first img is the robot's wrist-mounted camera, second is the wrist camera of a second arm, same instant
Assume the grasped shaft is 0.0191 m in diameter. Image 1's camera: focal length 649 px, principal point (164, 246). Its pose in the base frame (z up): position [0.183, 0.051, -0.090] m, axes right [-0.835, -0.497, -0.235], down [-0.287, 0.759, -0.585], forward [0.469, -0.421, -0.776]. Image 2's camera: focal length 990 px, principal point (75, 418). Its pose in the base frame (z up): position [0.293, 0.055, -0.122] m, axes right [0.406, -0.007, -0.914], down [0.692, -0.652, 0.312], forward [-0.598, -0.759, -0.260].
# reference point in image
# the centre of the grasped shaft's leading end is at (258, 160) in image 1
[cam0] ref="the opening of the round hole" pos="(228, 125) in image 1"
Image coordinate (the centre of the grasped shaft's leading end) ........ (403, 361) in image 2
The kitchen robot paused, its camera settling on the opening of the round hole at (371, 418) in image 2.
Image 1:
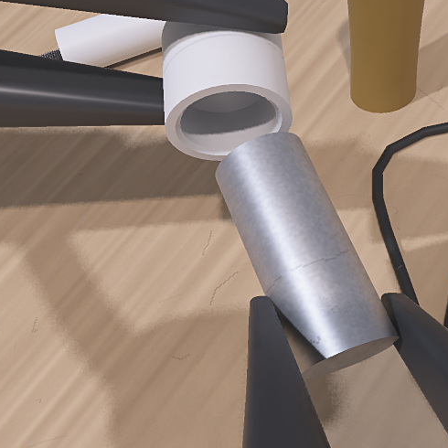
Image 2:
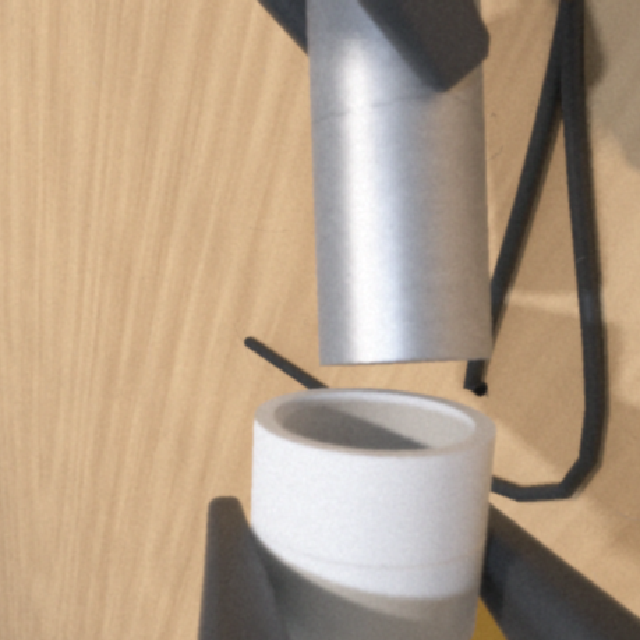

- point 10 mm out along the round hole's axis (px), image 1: (232, 167)
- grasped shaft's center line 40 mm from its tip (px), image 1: (339, 337)
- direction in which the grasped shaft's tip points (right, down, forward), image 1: [-0.31, -0.86, 0.40]
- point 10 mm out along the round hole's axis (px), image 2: (377, 330)
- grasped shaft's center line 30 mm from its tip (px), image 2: (394, 103)
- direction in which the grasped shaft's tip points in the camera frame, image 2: [0.04, 1.00, 0.02]
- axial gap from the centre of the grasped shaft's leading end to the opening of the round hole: 4.6 mm
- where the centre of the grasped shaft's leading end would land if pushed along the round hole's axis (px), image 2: (400, 399)
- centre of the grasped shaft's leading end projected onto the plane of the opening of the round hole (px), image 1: (256, 142)
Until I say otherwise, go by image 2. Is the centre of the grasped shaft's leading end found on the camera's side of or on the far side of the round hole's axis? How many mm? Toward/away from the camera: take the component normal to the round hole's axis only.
far side, 8.5 mm
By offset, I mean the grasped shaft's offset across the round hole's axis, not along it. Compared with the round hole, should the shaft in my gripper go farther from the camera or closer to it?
It should go closer to the camera.
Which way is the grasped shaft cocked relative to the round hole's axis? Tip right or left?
right
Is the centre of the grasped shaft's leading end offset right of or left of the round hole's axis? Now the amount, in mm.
right, 3.0 mm
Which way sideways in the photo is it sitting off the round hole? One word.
right
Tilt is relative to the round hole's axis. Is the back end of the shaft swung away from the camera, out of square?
Yes
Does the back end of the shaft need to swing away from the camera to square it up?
No
